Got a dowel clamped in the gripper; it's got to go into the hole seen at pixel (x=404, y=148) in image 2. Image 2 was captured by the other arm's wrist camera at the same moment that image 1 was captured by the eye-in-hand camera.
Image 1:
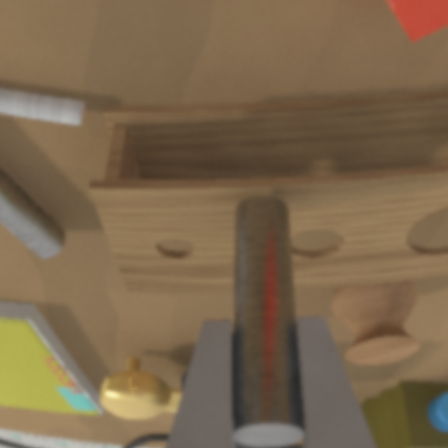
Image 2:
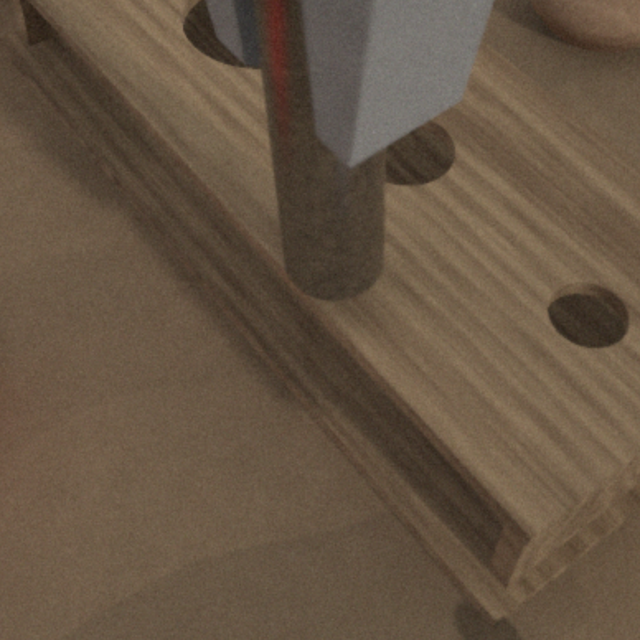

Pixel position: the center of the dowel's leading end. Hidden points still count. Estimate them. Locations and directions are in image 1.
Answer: (261, 212)

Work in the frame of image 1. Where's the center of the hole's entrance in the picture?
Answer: (315, 243)

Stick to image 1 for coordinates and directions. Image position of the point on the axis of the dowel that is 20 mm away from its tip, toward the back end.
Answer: (264, 293)

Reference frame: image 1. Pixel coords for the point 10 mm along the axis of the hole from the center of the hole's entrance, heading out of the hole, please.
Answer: (319, 280)

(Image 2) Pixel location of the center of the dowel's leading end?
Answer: (334, 258)

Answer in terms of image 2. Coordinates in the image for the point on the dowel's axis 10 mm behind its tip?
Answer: (331, 203)

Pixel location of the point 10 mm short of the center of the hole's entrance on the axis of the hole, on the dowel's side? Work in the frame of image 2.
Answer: (411, 89)

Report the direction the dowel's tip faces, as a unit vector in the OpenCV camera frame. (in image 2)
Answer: [0.04, 0.60, 0.80]

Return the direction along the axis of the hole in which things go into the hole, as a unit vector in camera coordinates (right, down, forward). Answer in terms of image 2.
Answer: [-0.03, 0.65, 0.76]

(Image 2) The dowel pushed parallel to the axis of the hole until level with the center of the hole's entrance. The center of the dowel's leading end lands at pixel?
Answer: (332, 282)

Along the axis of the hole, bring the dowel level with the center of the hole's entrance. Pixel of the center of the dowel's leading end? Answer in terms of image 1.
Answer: (261, 196)

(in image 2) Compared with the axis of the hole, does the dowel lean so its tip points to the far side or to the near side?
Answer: far side

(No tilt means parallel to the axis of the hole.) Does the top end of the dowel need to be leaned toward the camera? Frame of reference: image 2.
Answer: No

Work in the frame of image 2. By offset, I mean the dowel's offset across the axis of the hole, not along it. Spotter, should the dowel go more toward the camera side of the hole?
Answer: No

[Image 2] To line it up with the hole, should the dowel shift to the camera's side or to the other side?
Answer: the other side

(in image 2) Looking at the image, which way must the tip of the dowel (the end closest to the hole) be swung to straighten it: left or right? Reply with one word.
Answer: left

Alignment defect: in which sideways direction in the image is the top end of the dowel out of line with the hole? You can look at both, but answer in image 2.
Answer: Left
